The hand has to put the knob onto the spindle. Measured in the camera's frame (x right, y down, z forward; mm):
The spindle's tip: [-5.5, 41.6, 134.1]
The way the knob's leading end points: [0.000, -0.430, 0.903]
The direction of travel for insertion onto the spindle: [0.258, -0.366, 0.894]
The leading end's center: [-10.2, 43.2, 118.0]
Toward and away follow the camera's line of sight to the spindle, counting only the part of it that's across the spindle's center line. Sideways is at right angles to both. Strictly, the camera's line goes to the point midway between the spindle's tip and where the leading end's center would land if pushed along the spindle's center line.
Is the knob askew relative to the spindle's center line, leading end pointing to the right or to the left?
left

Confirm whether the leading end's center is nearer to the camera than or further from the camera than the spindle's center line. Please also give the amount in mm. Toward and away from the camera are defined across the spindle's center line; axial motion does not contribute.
4.1 mm nearer

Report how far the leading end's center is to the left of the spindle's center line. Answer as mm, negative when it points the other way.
2.2
